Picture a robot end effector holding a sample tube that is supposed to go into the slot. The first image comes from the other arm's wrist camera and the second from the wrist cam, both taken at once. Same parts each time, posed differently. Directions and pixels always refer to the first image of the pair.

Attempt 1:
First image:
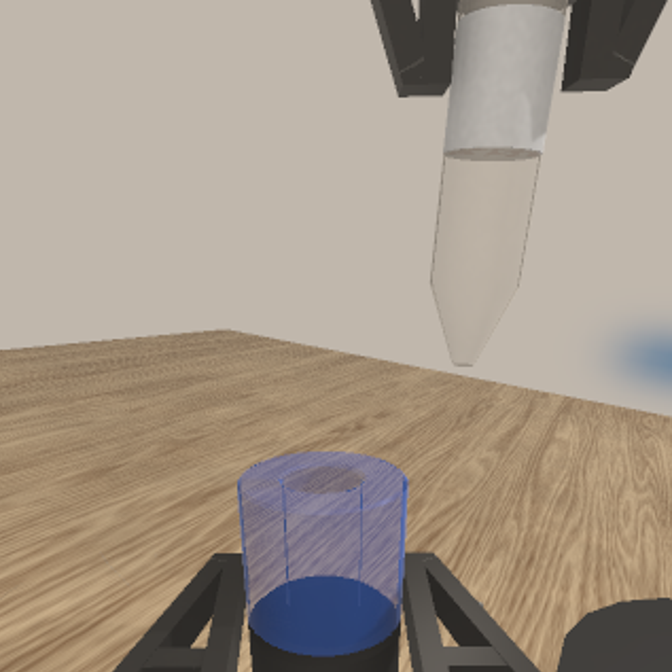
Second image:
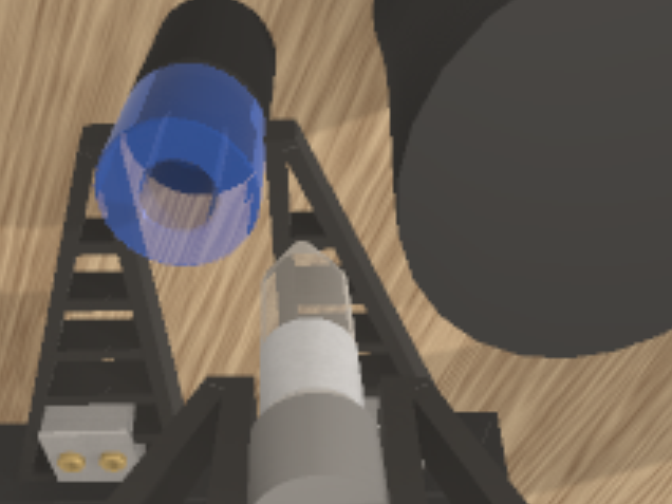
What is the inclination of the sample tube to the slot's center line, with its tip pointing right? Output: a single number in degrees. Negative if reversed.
-2.8

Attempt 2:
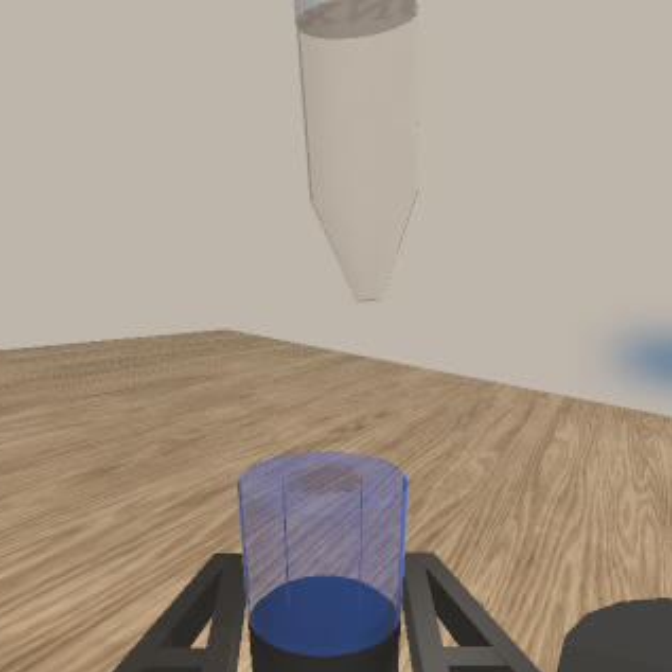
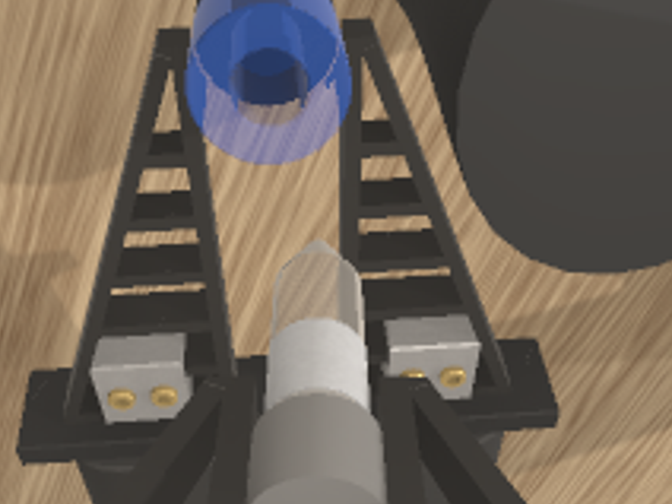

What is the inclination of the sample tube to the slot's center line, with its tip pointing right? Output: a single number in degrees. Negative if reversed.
3.8

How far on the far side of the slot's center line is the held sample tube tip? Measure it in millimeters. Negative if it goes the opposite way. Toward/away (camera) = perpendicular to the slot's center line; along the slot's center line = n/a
-11

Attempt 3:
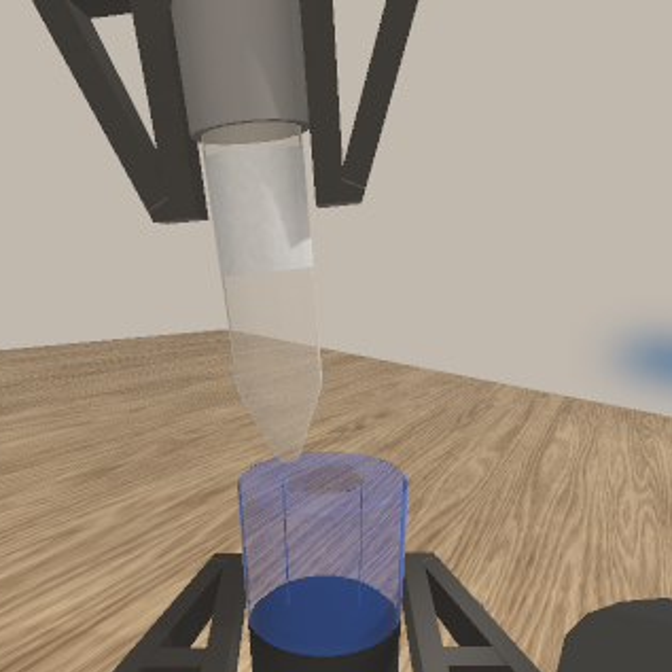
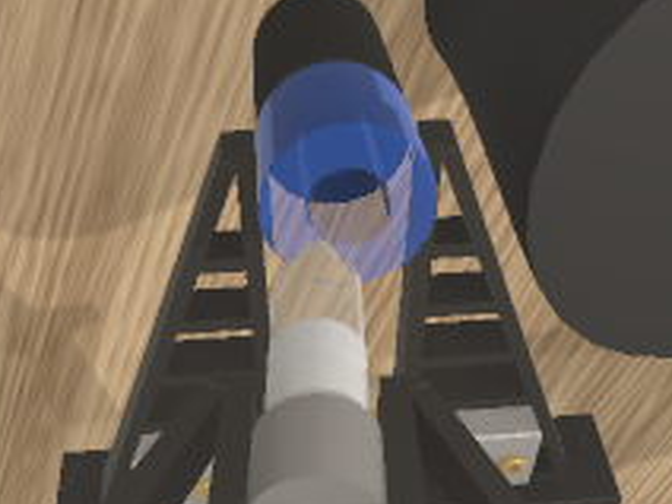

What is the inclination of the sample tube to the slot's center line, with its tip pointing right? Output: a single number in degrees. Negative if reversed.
4.1

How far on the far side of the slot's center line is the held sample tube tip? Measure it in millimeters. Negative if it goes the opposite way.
-3
